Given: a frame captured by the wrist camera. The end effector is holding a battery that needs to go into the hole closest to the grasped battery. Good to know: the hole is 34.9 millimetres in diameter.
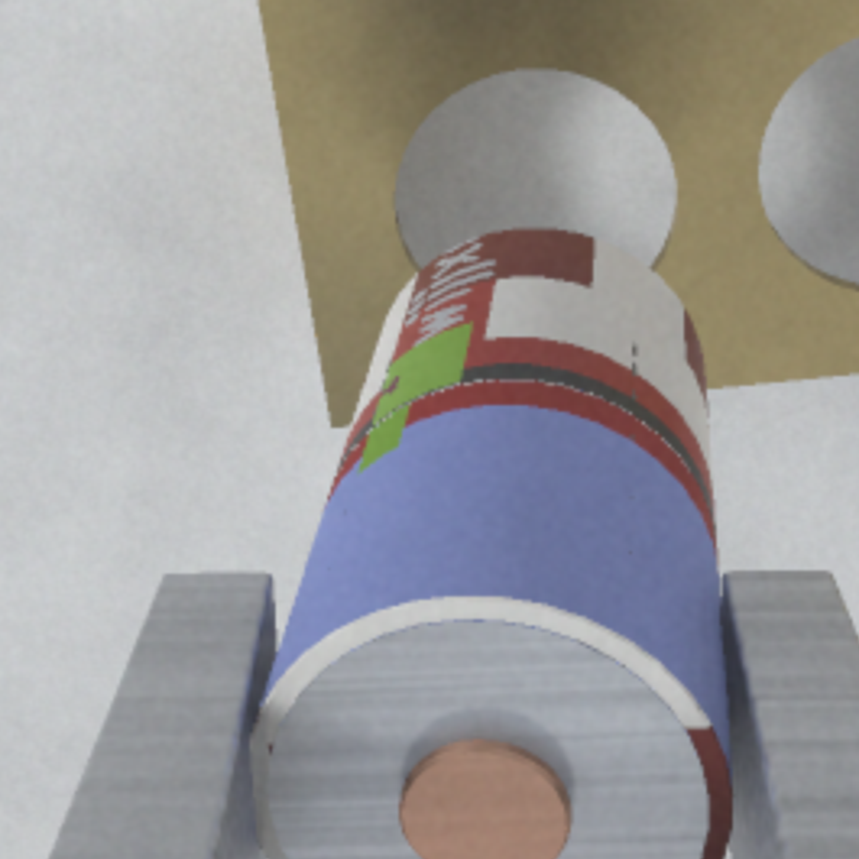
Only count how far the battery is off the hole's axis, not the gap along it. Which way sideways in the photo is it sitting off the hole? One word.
left
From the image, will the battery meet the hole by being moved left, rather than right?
No
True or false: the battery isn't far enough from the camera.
False
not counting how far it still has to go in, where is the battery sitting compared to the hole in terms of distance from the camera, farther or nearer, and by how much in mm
farther, 1 mm
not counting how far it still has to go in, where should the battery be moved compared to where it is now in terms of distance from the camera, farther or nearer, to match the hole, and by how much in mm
nearer, 1 mm
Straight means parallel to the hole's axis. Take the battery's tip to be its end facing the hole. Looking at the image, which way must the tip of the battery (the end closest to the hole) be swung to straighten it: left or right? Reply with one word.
left
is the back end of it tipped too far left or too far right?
left
